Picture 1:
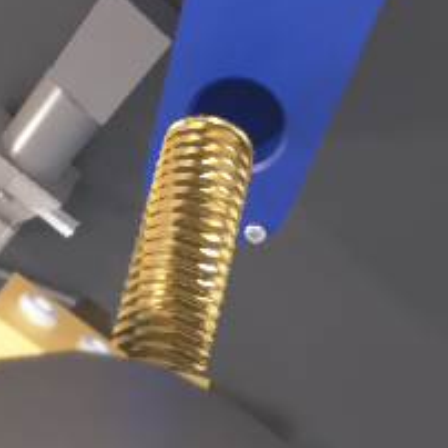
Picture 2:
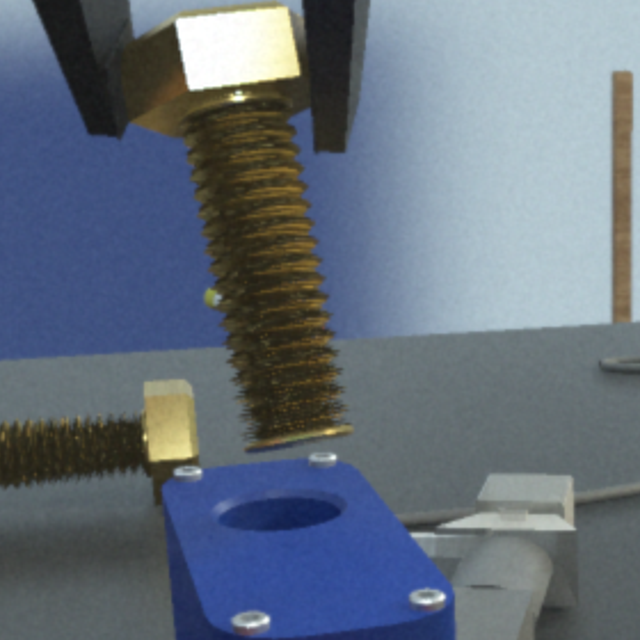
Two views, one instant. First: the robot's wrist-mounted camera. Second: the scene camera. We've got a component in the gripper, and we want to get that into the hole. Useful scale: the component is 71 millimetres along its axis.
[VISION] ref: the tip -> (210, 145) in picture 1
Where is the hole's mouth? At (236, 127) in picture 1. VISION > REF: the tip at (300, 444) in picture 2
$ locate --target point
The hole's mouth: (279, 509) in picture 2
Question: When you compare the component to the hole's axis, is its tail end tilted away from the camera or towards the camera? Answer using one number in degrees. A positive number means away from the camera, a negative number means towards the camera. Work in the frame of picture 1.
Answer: 18
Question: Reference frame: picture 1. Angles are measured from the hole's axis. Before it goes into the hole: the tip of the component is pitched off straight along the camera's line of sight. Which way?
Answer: Toward the lens
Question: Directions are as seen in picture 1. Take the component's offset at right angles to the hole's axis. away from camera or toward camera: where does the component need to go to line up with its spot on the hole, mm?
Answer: away from camera, 1 mm
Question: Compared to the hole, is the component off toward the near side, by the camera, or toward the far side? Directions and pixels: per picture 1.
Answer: Toward the near side, 1 mm.
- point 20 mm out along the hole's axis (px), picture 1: (219, 179)
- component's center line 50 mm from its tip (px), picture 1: (158, 356)
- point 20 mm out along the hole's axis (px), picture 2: (271, 396)
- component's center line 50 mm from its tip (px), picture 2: (244, 156)
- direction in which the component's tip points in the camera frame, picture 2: [0.19, 0.98, 0.02]
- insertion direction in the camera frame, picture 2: [0.03, 0.95, 0.31]
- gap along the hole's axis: 12 mm
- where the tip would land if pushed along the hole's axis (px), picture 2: (304, 508)
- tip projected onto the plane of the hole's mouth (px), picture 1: (220, 117)
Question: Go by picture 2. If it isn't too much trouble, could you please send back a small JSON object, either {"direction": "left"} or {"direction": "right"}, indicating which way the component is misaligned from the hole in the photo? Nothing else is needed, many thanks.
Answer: {"direction": "right"}
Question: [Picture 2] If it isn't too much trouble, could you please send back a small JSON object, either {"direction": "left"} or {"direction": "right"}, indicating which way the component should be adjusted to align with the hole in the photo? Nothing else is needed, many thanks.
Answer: {"direction": "left"}
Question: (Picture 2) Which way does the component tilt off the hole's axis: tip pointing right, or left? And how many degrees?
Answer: right, 7 deg
